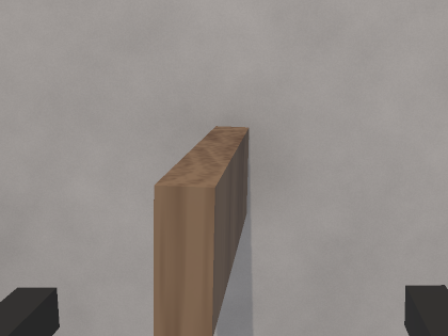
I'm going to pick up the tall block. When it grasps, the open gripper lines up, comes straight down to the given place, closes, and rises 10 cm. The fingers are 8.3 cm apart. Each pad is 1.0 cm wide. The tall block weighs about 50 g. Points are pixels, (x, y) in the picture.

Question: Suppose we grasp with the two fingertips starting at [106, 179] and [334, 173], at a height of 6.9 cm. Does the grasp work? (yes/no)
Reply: yes
